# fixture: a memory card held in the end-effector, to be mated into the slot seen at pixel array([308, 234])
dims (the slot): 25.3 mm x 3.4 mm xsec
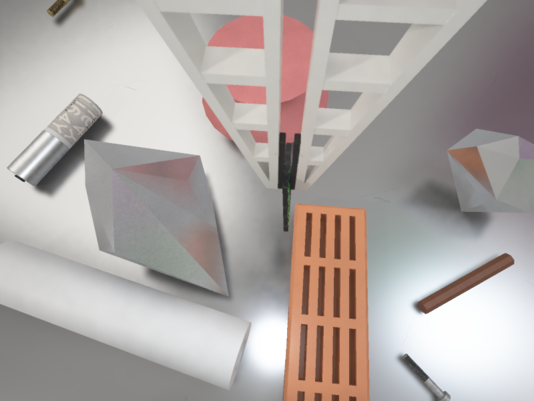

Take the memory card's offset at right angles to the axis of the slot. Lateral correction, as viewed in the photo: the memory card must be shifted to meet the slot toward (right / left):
Right

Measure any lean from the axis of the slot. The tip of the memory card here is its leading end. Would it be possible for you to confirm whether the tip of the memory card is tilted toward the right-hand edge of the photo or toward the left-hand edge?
It is tilted toward the right-hand edge.

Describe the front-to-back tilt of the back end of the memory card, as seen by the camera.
Leaning away from the camera

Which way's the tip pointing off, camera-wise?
Toward the camera.
